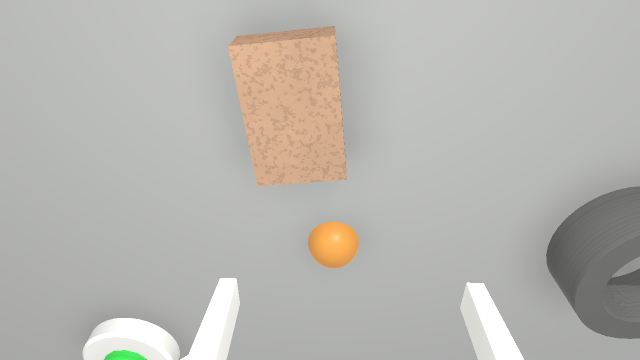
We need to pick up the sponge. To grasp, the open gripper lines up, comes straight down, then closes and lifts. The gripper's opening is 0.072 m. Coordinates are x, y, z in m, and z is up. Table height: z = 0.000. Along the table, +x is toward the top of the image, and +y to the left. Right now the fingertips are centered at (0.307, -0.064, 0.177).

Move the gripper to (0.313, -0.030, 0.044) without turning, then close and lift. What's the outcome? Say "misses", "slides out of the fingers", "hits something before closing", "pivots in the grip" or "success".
misses
